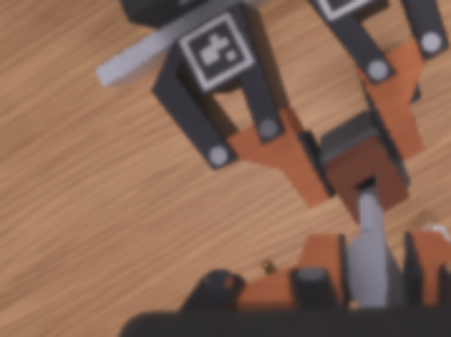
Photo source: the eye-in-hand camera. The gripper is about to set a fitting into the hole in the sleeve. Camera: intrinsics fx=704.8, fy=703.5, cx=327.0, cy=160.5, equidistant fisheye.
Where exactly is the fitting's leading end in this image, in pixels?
(369, 193)
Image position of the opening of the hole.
(368, 186)
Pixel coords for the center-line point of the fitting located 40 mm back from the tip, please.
(378, 286)
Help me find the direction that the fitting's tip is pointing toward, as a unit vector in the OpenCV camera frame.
[0.01, -0.40, 0.92]
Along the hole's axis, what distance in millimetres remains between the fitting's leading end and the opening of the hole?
5.6 mm
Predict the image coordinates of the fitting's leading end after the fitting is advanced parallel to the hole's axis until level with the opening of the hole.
(367, 185)
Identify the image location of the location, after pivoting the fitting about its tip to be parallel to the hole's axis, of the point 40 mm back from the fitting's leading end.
(384, 268)
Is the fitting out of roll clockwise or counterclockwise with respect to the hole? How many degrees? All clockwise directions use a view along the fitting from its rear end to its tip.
Hard to tell from this view: probably between 20° clockwise and 11° counterclockwise. A closer look or another angle would help.
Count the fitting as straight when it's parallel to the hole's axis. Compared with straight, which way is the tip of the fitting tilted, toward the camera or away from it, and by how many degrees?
Toward the camera, 5°
